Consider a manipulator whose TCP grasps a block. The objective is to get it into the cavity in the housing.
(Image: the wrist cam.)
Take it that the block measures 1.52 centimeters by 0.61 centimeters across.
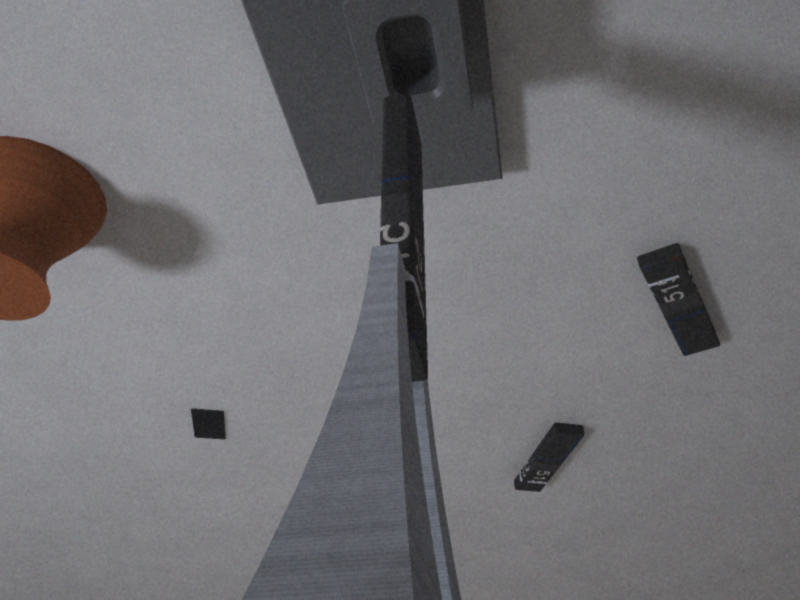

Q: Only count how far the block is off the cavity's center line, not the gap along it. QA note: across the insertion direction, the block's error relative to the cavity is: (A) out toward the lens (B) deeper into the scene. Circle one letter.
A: B
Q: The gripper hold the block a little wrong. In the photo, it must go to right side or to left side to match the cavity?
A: Right side
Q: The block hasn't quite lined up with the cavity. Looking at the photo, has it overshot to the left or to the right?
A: It has overshot to the left.
